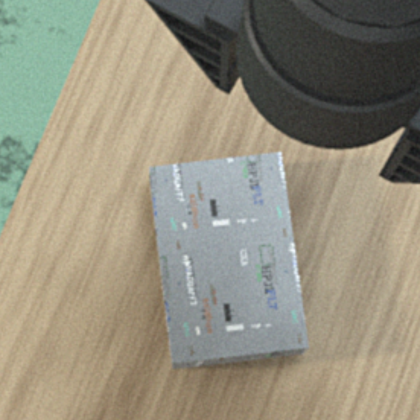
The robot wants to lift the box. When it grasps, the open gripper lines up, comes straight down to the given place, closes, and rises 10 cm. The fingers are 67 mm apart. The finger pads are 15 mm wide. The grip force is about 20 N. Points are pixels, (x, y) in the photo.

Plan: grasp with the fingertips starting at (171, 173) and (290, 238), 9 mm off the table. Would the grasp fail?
Yes
